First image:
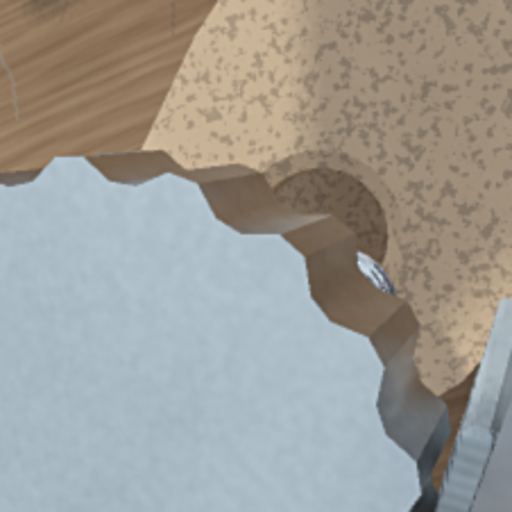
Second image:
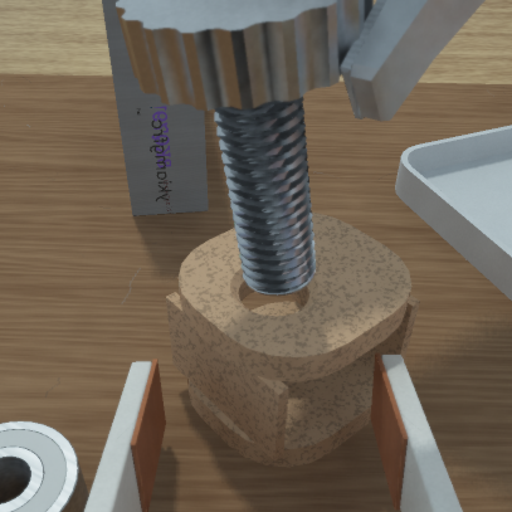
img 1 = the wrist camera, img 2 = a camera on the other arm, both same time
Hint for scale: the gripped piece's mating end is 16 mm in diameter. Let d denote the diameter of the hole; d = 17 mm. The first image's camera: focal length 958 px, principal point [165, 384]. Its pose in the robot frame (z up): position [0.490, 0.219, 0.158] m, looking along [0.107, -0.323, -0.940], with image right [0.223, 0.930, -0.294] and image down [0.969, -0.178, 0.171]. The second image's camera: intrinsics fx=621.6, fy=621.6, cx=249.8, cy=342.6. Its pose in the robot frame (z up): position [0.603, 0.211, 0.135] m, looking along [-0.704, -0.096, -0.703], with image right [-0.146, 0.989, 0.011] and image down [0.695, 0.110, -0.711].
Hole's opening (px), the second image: [274, 286]
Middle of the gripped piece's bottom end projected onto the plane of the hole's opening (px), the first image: [344, 304]
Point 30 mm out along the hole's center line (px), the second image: [279, 172]
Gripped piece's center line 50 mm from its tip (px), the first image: [141, 455]

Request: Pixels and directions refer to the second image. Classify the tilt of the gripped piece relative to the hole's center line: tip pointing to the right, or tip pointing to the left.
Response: Right
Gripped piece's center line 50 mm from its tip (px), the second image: [248, 31]
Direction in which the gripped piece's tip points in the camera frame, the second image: [0.13, 0.68, 0.72]

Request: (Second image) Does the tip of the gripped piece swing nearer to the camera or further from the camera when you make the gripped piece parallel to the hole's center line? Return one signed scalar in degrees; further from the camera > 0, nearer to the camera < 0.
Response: -3

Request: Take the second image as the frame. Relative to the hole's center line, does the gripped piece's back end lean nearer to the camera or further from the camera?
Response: Nearer
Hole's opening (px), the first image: [315, 239]
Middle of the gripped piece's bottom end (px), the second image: [279, 273]
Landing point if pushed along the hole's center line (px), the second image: [277, 310]
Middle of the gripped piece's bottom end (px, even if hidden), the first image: [332, 313]
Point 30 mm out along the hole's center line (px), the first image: [267, 248]
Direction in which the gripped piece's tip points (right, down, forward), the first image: [0.40, -0.25, 0.88]

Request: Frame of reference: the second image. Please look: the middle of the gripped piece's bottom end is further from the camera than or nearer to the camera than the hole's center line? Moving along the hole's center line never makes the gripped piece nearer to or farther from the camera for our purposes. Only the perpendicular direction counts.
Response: Nearer

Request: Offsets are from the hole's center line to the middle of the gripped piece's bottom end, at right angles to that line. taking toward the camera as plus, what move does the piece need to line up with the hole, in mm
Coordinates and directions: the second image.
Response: -9 mm
